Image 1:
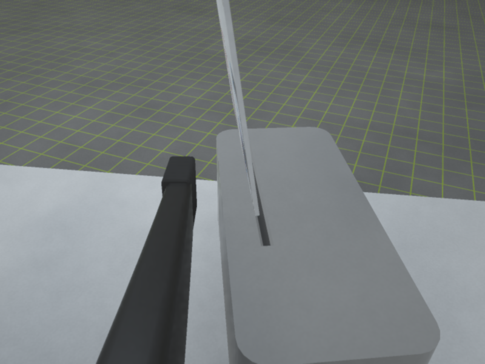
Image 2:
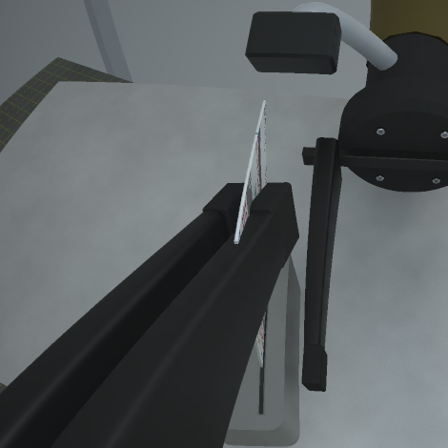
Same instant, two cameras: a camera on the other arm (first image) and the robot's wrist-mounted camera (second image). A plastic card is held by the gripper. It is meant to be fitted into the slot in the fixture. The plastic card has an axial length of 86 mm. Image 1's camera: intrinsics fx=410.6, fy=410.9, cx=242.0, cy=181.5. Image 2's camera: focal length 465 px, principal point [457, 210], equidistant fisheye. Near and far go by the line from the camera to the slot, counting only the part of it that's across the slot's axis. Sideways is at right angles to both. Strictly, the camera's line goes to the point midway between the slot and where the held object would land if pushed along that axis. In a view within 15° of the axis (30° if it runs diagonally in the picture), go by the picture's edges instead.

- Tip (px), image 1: [243, 147]
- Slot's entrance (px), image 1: [254, 181]
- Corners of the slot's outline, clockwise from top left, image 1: [242, 139], [247, 138], [270, 242], [263, 242]
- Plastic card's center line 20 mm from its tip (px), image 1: [231, 72]
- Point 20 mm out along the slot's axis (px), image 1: [256, 123]
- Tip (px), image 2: [264, 306]
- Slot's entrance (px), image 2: [262, 354]
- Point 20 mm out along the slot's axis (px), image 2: [251, 336]
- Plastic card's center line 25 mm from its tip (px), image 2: [260, 276]
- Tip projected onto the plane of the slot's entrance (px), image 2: [274, 327]
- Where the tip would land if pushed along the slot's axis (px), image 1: [242, 209]
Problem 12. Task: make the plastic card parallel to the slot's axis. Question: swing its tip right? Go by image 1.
No
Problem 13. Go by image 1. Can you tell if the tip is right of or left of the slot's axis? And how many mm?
3.3 mm left
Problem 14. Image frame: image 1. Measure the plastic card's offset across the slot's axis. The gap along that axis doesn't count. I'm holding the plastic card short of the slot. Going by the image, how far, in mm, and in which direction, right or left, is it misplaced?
3.3 mm, left
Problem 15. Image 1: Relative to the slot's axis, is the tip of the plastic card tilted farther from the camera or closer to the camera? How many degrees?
1 degree farther
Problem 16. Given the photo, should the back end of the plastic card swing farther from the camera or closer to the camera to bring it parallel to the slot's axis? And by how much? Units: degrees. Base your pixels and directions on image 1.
1 degree farther
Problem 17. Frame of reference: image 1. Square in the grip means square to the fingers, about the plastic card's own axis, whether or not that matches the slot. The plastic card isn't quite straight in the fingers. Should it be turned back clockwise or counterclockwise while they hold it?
It should be turned back clockwise, 8 degrees.
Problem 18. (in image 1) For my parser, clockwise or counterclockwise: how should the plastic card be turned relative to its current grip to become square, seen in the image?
clockwise
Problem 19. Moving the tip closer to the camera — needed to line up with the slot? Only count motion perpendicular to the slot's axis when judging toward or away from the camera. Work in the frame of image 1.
No
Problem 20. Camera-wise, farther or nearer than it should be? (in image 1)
Nearer
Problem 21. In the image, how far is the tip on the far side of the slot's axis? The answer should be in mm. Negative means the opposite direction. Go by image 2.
9.0
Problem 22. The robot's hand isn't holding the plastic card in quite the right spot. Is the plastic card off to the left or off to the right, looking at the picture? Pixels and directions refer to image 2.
It's off to the right.
